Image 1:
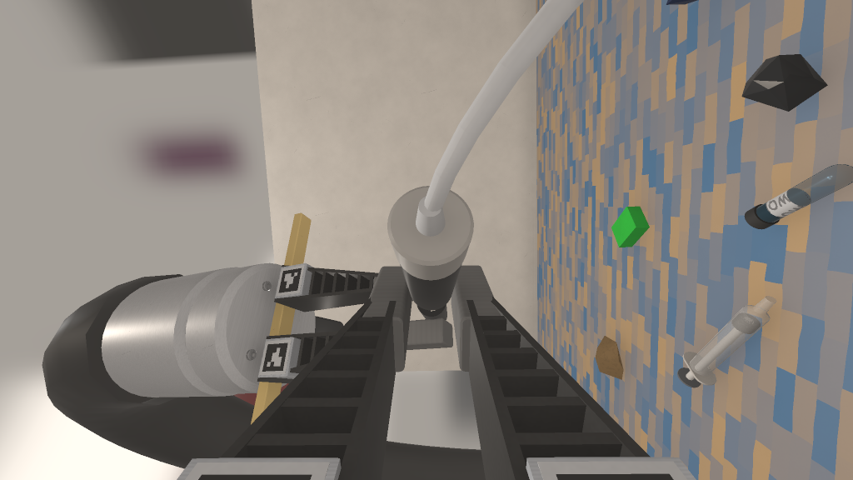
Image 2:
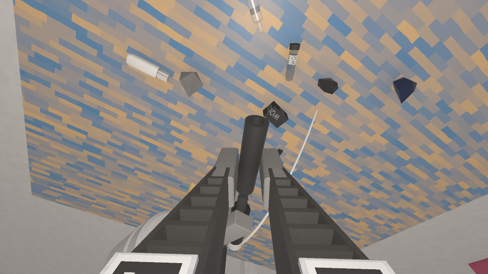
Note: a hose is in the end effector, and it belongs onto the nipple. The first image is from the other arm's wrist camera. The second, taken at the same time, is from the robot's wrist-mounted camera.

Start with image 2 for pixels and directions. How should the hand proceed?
Tilt the hose's tail end 3 degrees nearer to the camera, pivoting on its leading end. Then push it straight on.
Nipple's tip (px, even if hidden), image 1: (431, 297)
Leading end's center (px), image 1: (431, 301)
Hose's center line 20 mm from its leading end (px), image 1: (433, 308)
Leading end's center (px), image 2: (244, 187)
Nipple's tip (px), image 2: (243, 194)
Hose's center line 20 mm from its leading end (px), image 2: (249, 164)
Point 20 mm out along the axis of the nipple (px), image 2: (247, 174)
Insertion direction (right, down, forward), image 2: [-0.11, 0.78, 0.61]
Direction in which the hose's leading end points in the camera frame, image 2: [-0.12, 0.82, 0.57]
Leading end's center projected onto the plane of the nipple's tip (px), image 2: (243, 194)
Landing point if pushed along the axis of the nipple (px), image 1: (431, 298)
